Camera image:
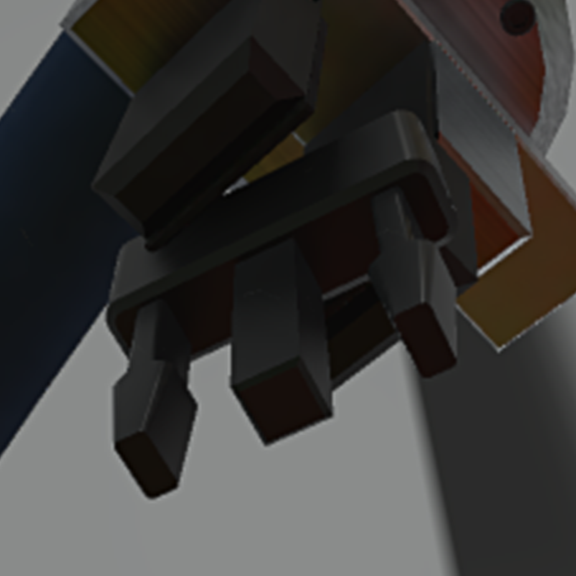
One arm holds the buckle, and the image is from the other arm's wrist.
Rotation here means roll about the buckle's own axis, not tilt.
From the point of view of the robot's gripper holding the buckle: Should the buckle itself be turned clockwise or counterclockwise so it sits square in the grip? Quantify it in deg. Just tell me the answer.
clockwise, 17°
